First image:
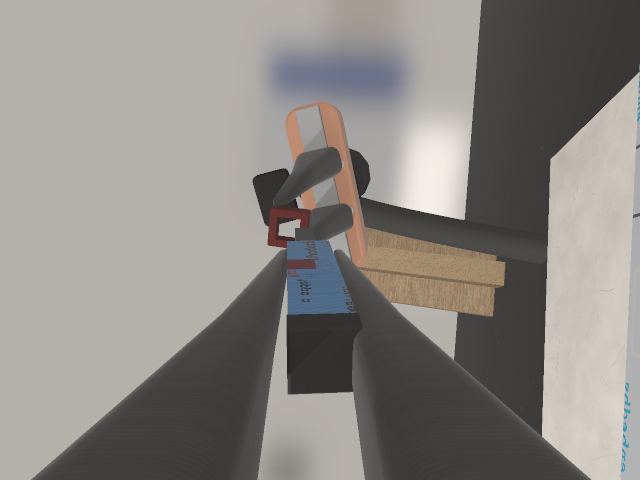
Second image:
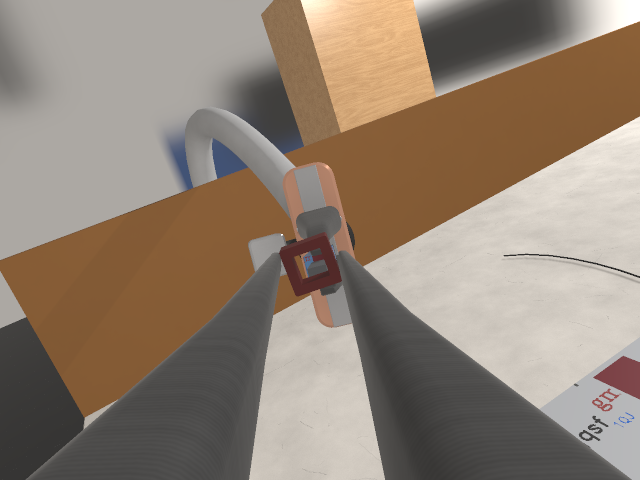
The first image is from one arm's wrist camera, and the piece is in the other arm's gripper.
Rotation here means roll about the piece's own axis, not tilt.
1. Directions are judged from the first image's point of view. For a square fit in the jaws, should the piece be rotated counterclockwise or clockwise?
counterclockwise

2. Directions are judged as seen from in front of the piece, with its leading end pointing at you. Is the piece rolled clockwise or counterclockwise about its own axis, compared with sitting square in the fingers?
clockwise

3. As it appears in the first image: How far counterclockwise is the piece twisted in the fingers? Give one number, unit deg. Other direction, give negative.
-19
